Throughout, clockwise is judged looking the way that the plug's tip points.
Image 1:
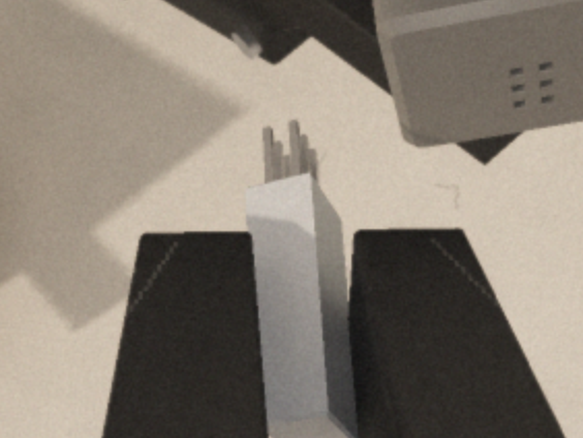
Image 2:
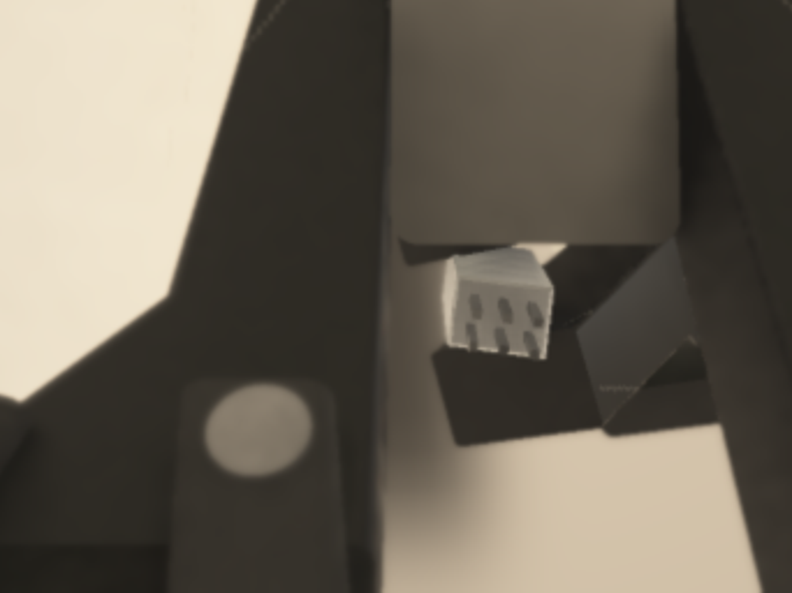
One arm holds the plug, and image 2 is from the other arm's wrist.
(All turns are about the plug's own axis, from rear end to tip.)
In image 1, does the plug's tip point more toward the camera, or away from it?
away
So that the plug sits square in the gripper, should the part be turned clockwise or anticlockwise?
clockwise
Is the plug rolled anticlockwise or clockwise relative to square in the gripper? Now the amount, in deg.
anticlockwise, 24 deg
